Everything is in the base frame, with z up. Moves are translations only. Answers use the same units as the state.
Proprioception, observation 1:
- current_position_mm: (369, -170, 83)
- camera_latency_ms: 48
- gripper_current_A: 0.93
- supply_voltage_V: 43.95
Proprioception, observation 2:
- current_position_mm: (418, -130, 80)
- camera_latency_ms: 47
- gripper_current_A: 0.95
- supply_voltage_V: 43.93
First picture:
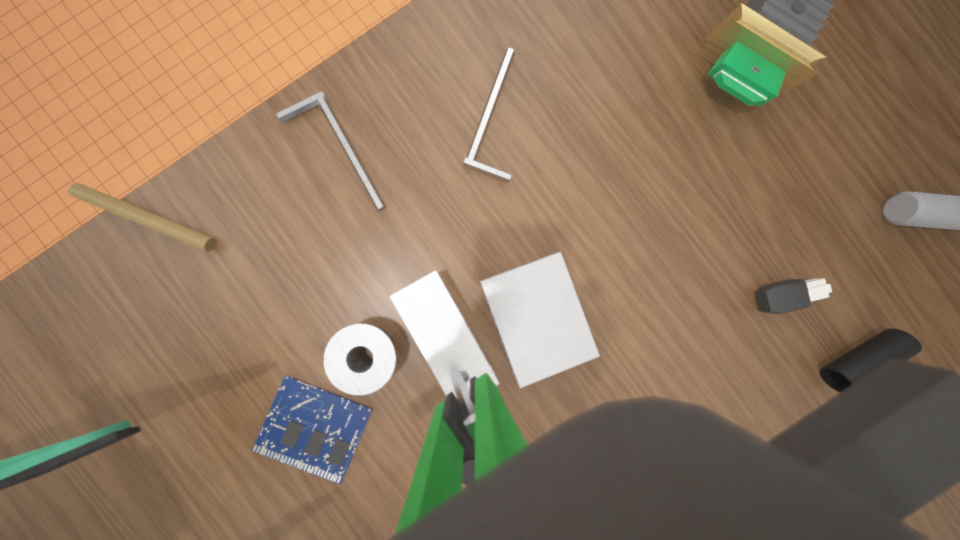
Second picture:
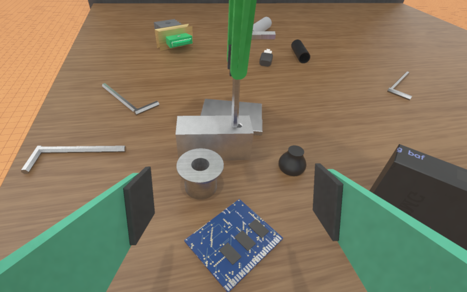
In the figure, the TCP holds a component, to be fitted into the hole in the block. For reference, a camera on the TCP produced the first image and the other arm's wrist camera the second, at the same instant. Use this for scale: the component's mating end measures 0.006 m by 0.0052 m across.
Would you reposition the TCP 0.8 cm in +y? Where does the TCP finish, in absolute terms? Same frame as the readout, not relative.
(418, -122, 80)

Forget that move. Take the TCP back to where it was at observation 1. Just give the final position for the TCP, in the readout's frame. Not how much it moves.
(369, -170, 83)

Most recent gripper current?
0.95 A
